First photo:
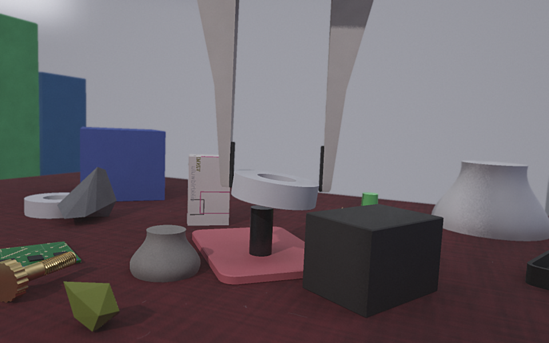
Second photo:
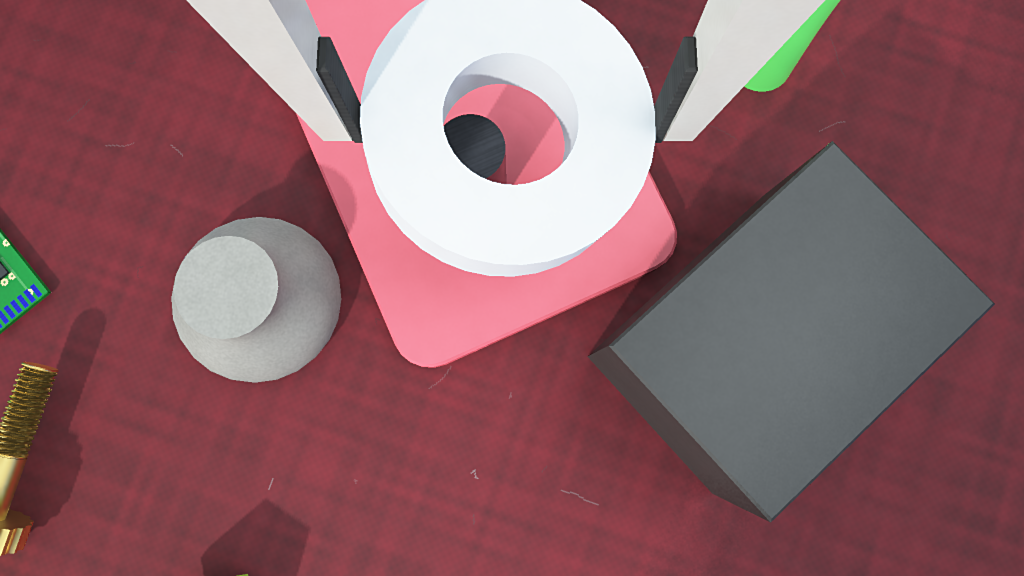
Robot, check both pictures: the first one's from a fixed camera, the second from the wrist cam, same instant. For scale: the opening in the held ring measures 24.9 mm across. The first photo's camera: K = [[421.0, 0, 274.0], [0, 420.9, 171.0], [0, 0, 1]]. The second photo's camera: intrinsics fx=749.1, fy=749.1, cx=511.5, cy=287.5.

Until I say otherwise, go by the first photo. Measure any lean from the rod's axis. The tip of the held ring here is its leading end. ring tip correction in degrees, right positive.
7
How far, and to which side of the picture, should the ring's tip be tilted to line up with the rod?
7° to the right
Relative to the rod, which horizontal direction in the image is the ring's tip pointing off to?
Left
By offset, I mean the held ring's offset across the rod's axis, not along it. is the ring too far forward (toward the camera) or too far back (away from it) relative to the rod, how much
too far forward, 1.4 mm
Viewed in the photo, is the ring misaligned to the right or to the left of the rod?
Right
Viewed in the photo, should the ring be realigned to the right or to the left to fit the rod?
Left
